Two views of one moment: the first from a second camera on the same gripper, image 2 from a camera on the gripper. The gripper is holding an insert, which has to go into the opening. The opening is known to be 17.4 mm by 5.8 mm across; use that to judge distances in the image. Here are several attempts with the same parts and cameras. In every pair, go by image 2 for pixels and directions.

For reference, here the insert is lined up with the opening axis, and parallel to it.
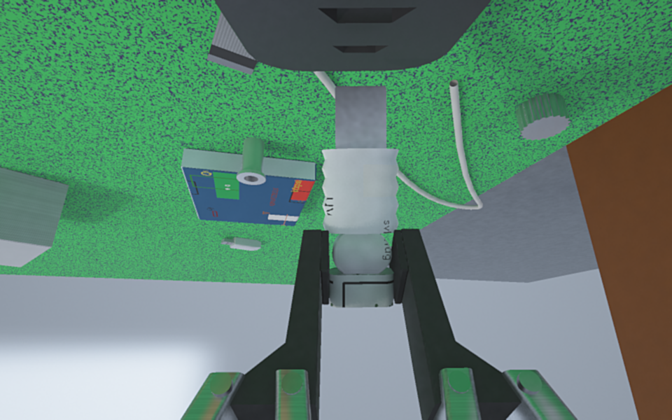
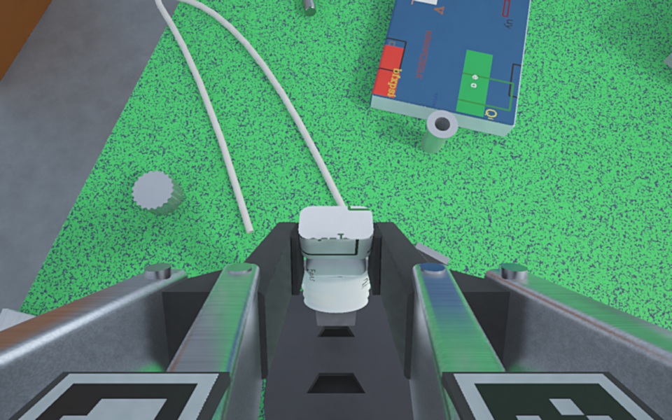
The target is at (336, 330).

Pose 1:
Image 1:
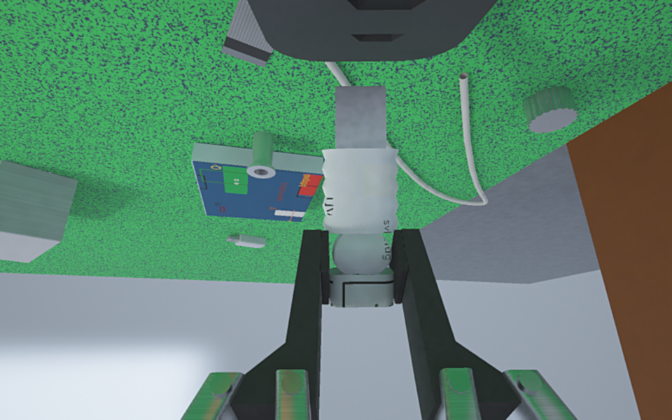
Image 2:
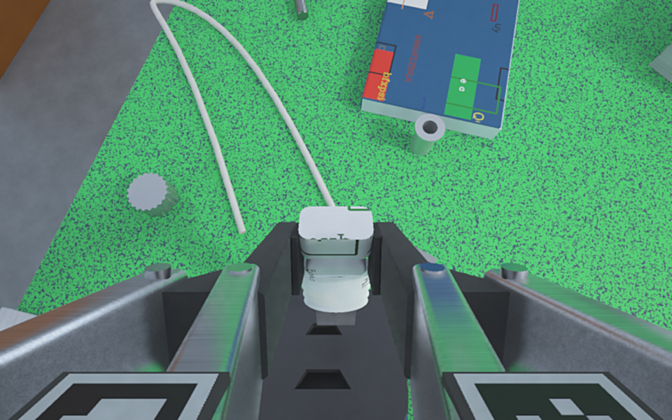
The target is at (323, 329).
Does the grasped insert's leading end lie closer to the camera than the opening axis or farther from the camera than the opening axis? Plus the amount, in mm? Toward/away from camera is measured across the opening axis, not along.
2.6 mm closer
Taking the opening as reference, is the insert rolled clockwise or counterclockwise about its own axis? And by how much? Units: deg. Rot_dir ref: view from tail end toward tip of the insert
0°
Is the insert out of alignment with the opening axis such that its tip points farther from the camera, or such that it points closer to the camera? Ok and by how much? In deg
0°
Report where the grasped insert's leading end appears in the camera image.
(335, 319)

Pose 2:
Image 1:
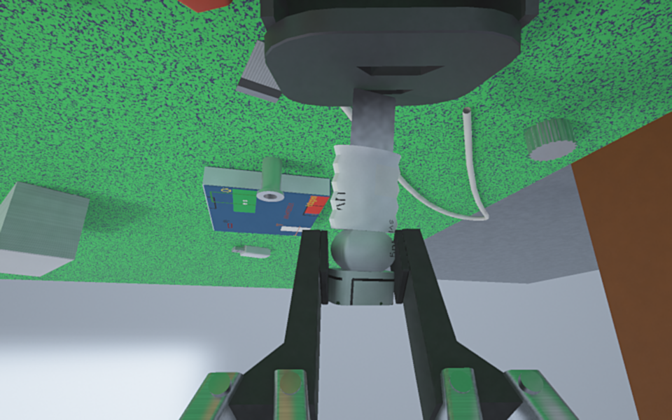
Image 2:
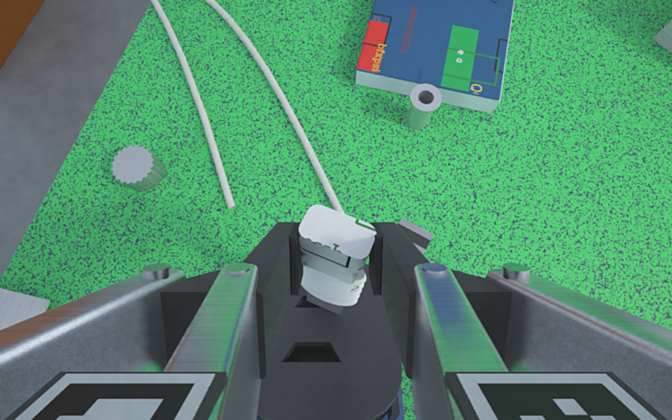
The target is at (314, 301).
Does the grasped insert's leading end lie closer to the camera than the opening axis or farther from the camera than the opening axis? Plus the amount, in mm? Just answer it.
1.9 mm closer
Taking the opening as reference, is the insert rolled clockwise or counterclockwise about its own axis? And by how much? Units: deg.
22° clockwise
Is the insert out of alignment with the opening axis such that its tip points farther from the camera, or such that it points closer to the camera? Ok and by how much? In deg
9° farther
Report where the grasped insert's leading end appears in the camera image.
(325, 303)

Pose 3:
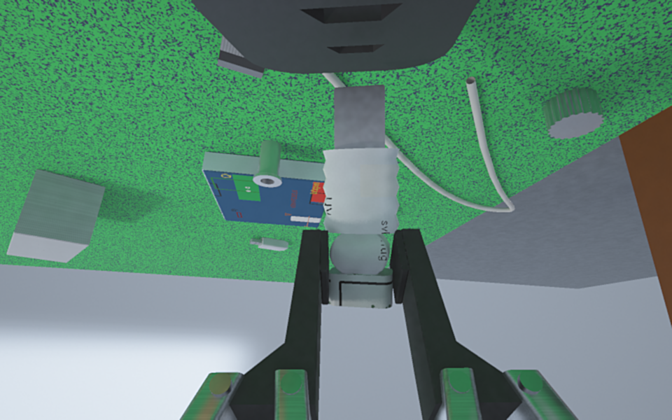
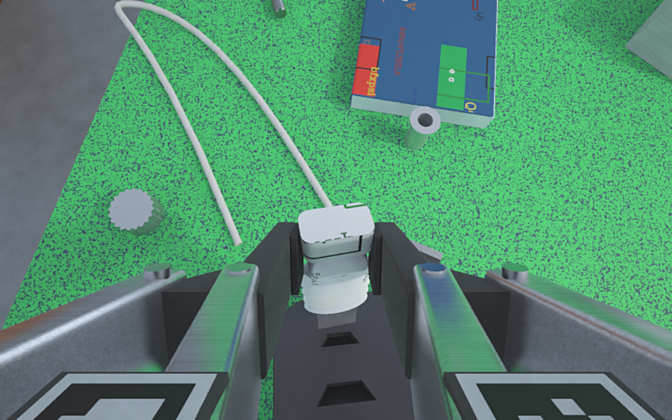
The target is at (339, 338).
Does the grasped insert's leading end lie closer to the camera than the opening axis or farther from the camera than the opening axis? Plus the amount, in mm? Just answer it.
4.2 mm farther
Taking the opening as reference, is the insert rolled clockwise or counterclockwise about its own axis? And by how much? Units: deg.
5° counterclockwise
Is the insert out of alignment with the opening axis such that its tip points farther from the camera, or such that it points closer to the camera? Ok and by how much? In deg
0°
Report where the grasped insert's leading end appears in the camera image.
(336, 320)

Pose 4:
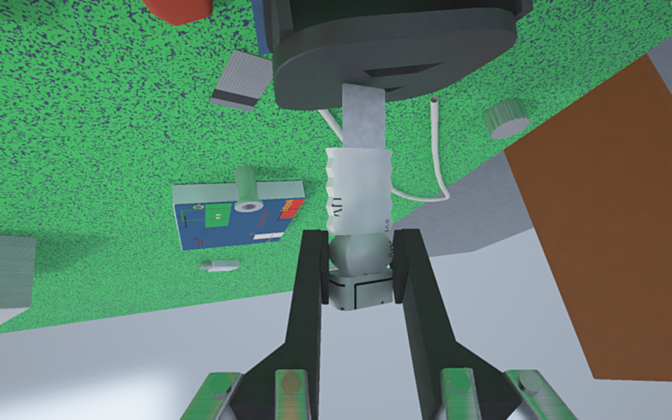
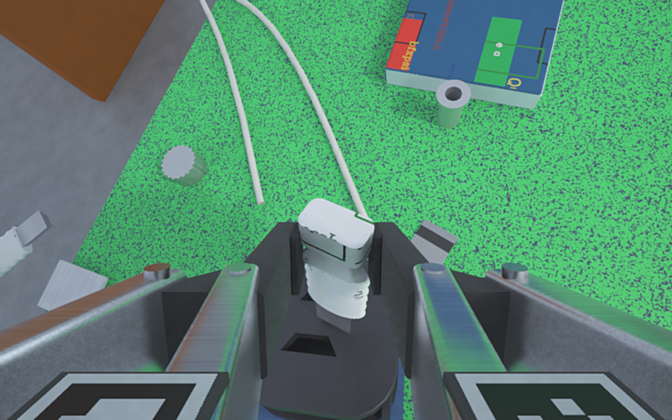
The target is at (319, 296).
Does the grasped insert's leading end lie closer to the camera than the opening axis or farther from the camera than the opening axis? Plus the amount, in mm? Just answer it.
14.3 mm closer
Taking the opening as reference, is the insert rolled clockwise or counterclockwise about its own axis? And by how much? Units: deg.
20° clockwise
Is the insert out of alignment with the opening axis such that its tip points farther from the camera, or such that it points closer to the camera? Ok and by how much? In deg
4° farther
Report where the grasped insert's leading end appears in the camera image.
(335, 320)

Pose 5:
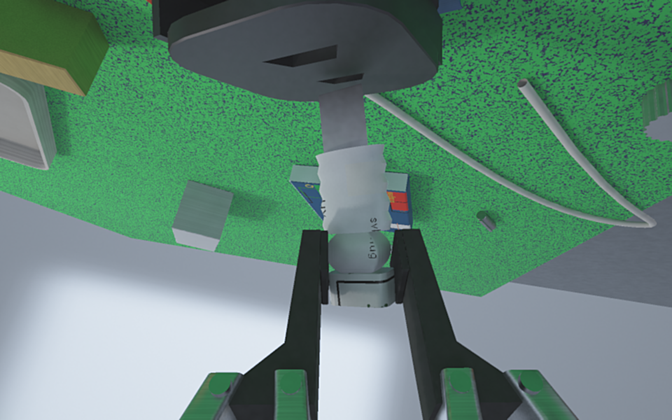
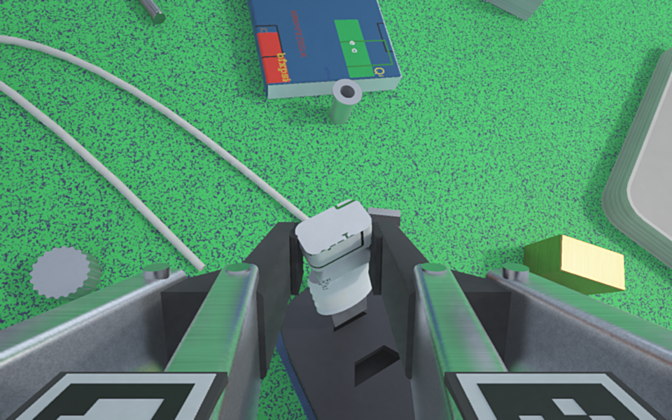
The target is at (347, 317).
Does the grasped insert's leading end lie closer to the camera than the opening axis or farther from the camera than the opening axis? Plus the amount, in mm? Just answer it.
0.3 mm farther
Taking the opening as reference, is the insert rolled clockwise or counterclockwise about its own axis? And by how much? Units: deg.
1° clockwise
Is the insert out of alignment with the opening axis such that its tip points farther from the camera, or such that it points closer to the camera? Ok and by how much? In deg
4° farther
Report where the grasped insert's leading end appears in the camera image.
(348, 313)
